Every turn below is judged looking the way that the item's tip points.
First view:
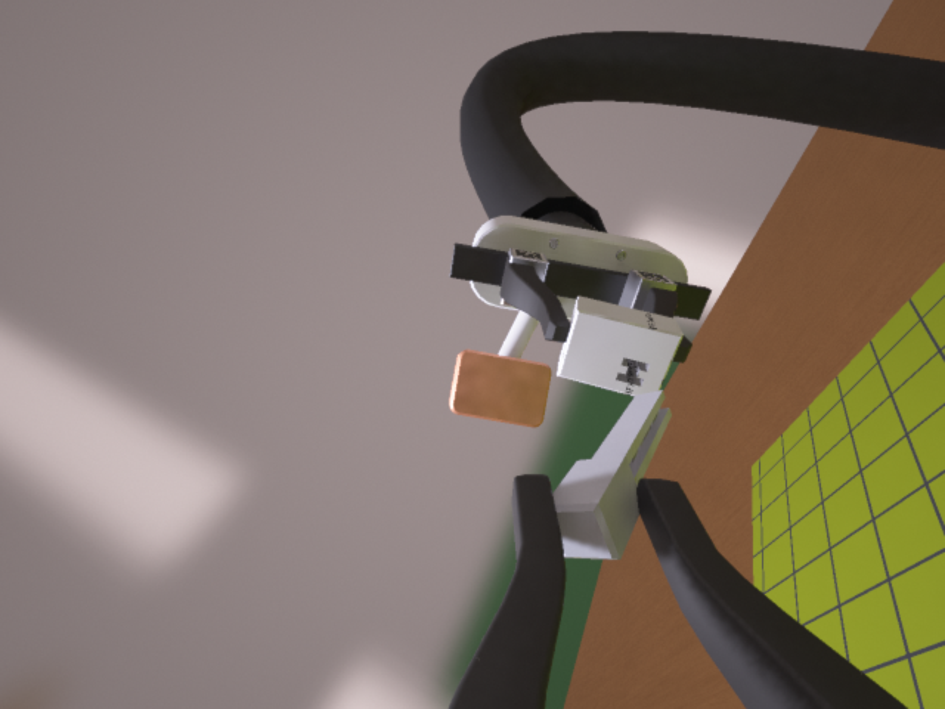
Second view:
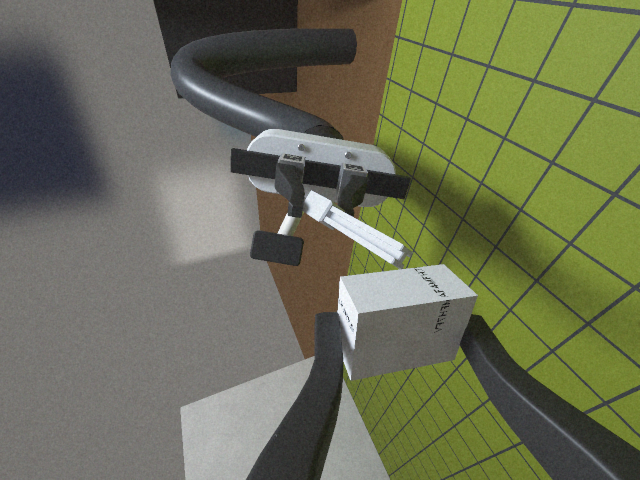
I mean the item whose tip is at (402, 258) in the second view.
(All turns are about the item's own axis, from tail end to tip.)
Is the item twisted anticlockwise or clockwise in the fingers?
Anticlockwise
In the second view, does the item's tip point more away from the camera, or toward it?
Toward
